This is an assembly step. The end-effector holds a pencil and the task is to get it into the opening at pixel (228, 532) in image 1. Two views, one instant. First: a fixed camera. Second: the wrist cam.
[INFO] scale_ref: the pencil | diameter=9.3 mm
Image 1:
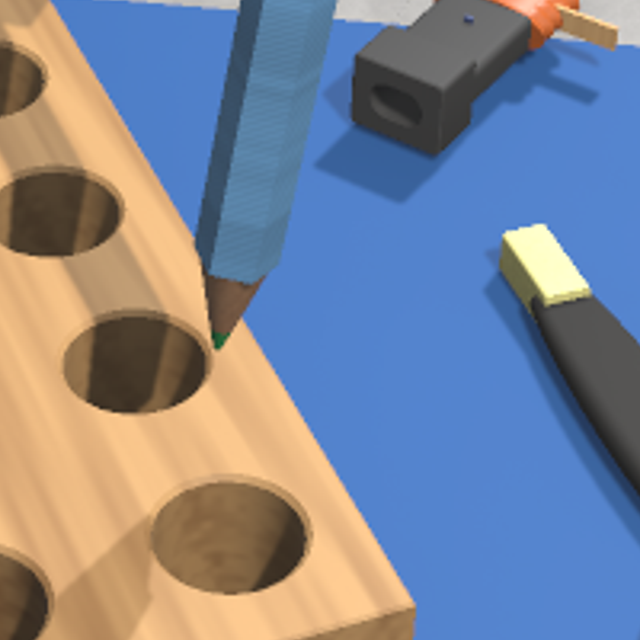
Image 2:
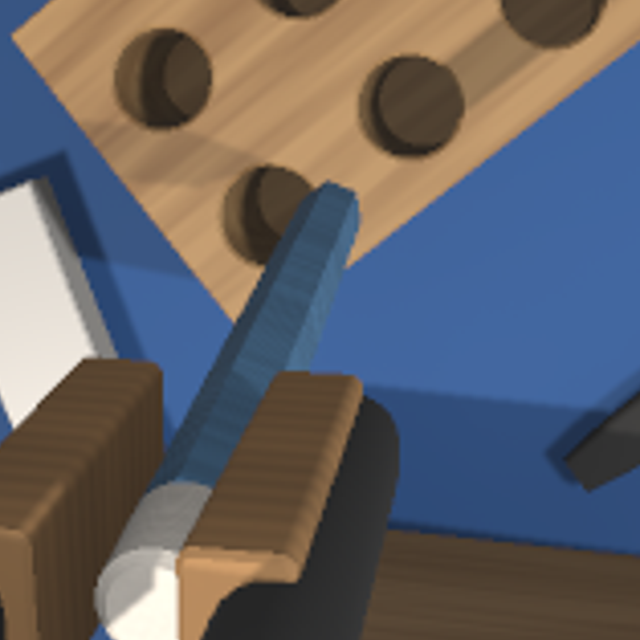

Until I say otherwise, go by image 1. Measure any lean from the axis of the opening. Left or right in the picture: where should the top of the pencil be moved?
Left
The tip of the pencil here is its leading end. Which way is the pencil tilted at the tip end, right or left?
Left
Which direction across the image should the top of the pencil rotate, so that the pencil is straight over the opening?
Left
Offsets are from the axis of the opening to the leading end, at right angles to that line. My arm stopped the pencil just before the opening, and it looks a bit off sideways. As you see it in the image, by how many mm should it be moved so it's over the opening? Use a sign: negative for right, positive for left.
-1.7 mm
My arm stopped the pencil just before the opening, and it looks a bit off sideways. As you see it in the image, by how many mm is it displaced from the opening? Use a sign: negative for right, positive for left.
+1.7 mm
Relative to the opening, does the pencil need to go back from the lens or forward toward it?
Forward toward the lens, 14.6 mm.
